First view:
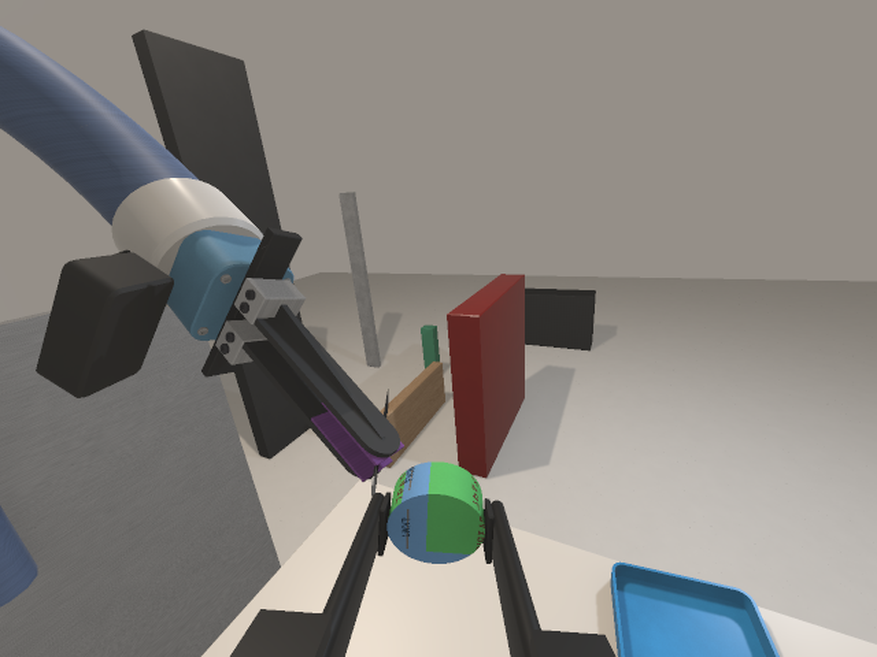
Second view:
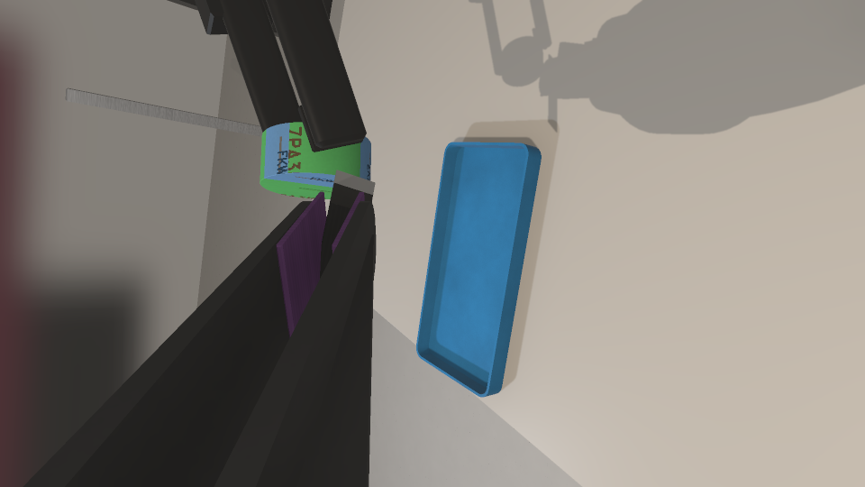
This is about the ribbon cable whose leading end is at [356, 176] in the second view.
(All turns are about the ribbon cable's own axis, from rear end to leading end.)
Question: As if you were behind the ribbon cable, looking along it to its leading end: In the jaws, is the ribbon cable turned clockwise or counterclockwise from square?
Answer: Clockwise
